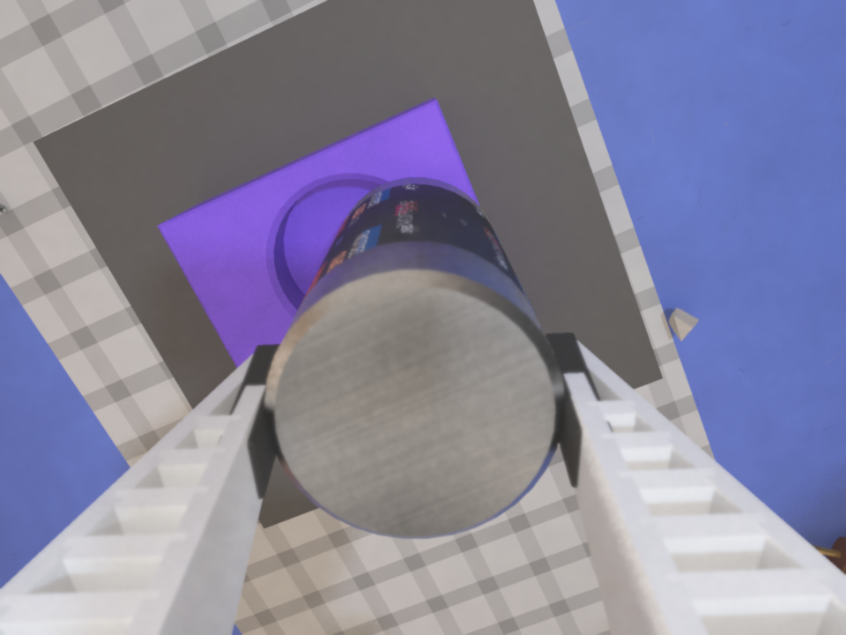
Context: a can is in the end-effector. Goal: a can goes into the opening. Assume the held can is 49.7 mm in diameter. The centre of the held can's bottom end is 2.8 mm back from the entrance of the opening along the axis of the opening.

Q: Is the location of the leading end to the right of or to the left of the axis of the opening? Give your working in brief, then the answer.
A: Leading end at (416, 257), opening at (353, 261)
Gap along the axis ≈ 2.8 mm
Pushed straight in, it lands at (416, 255)
Its miss has a component of 63.6 px right
Scale that way ≈ 3.19 px/mm
Offset = 63.6 / 3.19 = 19.9 mm
Answer: Right
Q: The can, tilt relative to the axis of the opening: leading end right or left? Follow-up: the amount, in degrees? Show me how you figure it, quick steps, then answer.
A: Leading end at (416, 257)
50 mm back along its center line: (416, 309)
If it were straight, that would be at (416, 307)
The difference has a component of 0.0 px left
At about 4.17 px/mm, that's 0.0 / 4.17 = 0.0 mm
Its tail end leans asin(0.0 / 50) = 0° that way
Answer: 0°
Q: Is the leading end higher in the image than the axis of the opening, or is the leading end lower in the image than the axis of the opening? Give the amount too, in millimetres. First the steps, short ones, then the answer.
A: Leading end at (416, 257), opening at (353, 261)
Gap along the axis ≈ 2.8 mm
Pushed straight in, it lands at (416, 255)
Its miss has a component of 6.3 px toward the top of the picture
Scale that way ≈ 3.11 px/mm
Offset = 6.3 / 3.11 = 2.0 mm
Answer: 2.0 mm higher
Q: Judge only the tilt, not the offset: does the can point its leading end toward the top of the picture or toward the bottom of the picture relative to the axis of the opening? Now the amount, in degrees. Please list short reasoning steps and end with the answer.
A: Leading end at (416, 257)
50 mm back along its center line: (416, 309)
If it were straight, that would be at (416, 307)
The difference has a component of 2.3 px toward the bottom of the picture
At about 3.97 px/mm, that's 2.3 / 3.97 = 0.6 mm
Its tail end leans asin(0.6 / 50) = 1° that way, so its leading end points toward the top of the picture
Answer: 1° up
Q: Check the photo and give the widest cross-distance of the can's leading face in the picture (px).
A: 147
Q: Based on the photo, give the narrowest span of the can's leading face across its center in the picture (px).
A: 142
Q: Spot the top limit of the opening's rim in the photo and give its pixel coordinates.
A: (350, 179)
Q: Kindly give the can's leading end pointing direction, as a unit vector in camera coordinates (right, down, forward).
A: [0.00, -0.33, 0.94]
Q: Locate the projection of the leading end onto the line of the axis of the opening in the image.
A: (352, 263)
